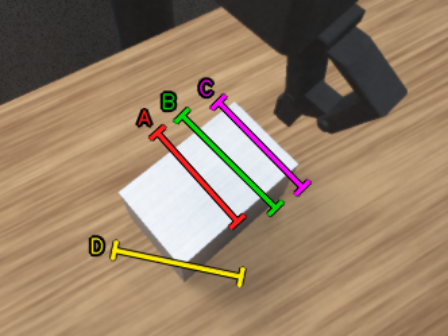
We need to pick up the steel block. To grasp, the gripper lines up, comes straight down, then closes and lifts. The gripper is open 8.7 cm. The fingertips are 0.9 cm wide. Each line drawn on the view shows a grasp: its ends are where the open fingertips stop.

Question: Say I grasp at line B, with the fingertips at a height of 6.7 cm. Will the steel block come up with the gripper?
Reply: No
